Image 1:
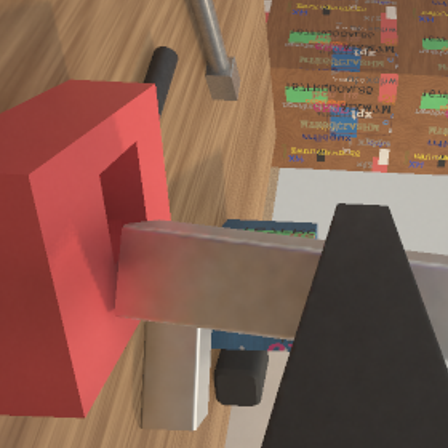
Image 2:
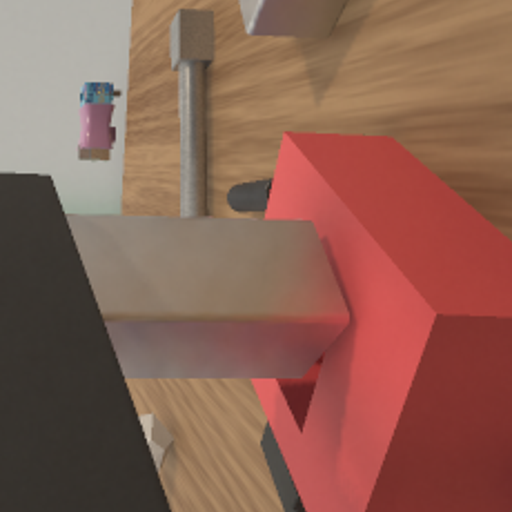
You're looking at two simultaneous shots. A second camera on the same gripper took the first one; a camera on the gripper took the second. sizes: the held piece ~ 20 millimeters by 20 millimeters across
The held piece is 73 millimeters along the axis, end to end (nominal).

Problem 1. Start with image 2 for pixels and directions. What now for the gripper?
Swing the held piece's tail end 6° away from the viewer, pivoting on its leading end. Roll it 23° anticlockwise, as seen from its tail end. Shift the held piece 8.6 mm toward the bottom of the picture and 11.8 mm away from the viewer. Then push it straight in.
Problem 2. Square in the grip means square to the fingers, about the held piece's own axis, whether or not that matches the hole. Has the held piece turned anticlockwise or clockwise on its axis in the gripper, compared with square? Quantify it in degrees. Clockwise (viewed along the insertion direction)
clockwise, 23°
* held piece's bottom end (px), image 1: (139, 265)
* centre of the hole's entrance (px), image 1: (125, 200)
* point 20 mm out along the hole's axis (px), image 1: (215, 204)
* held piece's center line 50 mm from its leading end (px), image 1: (356, 293)
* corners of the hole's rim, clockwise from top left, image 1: (99, 174), (136, 140), (147, 221), (114, 265)
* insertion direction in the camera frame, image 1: [-1.00, -0.04, -0.02]
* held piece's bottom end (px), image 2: (304, 299)
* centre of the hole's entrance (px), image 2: (294, 349)
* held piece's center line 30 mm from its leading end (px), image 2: (132, 297)
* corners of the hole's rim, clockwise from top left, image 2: (288, 269), (329, 337), (301, 434), (266, 358)
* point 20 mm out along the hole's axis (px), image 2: (185, 344)
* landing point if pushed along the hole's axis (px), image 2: (321, 300)
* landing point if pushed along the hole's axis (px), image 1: (126, 264)
